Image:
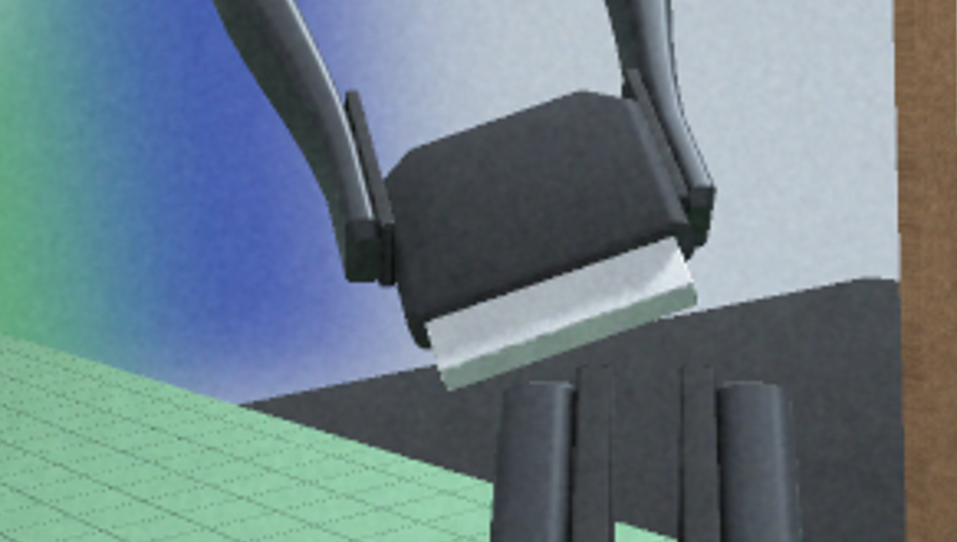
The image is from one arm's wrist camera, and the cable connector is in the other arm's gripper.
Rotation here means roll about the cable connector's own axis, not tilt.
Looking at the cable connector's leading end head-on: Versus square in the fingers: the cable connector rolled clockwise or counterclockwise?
Counterclockwise
